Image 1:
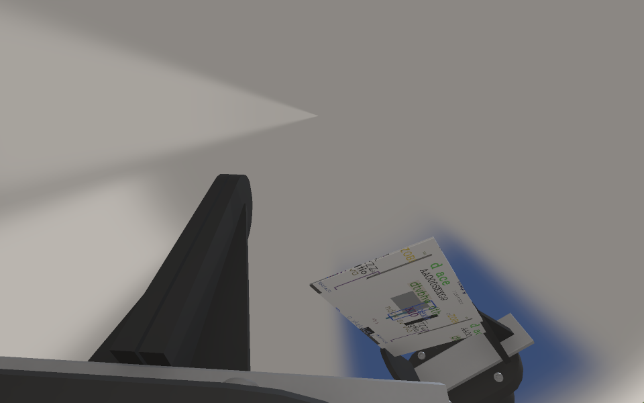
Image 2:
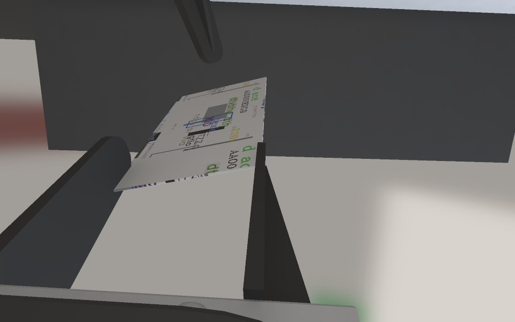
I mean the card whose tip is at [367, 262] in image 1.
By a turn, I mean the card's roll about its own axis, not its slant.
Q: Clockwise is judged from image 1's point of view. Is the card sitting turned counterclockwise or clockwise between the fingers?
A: Clockwise
